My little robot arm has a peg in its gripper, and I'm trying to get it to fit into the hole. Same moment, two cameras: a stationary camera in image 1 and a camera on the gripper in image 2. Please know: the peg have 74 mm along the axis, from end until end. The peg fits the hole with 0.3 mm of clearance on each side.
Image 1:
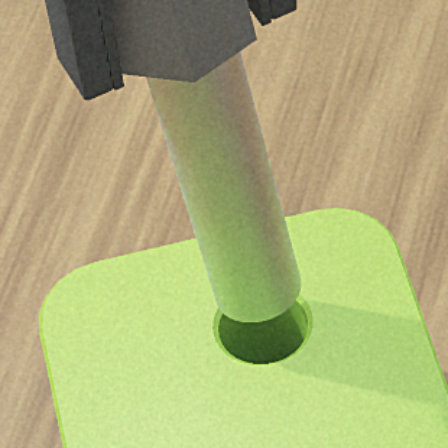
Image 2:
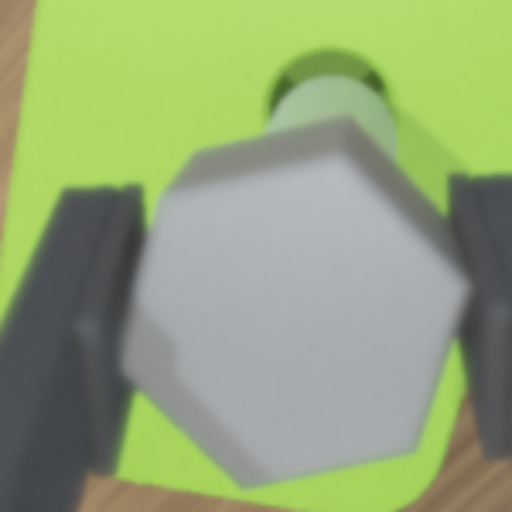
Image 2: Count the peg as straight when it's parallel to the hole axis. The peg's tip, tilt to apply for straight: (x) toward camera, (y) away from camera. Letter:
x

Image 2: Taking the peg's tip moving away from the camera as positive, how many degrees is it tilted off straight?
9.2°

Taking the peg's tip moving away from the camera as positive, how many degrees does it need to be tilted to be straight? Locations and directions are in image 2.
-9.2°

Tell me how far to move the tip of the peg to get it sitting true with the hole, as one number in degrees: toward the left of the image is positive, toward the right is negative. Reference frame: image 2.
2.7°

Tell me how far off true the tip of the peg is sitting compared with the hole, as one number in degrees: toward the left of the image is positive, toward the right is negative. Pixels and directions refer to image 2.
-2.7°
